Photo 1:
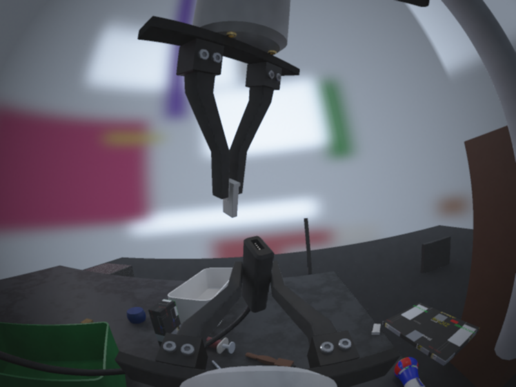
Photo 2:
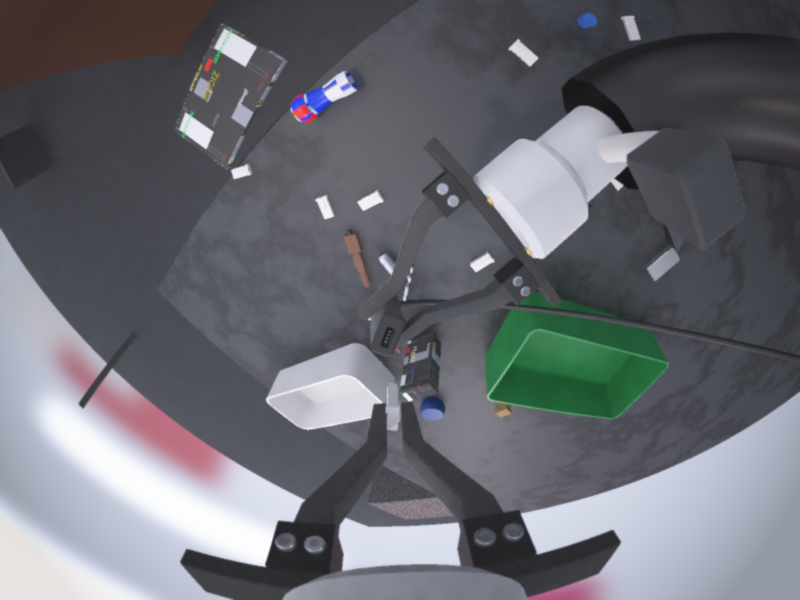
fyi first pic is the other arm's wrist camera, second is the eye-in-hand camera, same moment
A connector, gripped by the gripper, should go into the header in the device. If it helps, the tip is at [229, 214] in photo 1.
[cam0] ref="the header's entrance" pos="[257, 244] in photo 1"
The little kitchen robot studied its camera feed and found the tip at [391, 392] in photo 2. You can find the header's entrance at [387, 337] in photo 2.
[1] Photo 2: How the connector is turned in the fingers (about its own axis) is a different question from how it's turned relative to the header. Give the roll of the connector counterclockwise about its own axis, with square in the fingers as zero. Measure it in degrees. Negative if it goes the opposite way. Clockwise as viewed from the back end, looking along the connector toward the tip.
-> -6
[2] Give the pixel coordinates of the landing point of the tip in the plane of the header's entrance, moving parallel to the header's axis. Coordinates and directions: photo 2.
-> [390, 381]
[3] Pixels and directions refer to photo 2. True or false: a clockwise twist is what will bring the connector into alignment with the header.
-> True
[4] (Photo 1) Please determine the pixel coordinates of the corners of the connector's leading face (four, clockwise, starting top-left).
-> [222, 212], [227, 210], [237, 216], [232, 218]
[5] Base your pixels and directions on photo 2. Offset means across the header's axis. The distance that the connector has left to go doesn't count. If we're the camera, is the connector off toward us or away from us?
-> away from us
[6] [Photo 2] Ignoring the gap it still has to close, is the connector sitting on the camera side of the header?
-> No
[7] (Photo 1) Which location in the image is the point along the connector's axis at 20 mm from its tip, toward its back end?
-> [230, 186]
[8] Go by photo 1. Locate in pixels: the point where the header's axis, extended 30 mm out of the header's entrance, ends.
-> [261, 201]
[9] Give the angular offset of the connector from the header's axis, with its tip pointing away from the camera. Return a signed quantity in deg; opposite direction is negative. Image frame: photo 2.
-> 0
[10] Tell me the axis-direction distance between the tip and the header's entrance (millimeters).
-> 11.5 mm
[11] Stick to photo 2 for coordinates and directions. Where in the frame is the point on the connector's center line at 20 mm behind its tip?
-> [392, 414]
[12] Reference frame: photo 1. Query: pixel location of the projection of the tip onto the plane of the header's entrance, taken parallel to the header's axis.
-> [229, 228]
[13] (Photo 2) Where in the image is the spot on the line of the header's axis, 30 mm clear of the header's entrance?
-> [391, 362]
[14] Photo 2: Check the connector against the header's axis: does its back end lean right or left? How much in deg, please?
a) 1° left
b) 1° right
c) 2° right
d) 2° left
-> d
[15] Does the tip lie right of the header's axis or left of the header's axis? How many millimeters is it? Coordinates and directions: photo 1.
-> Left, 18.8 mm
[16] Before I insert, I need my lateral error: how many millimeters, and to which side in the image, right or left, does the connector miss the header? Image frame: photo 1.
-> 18.8 mm, left
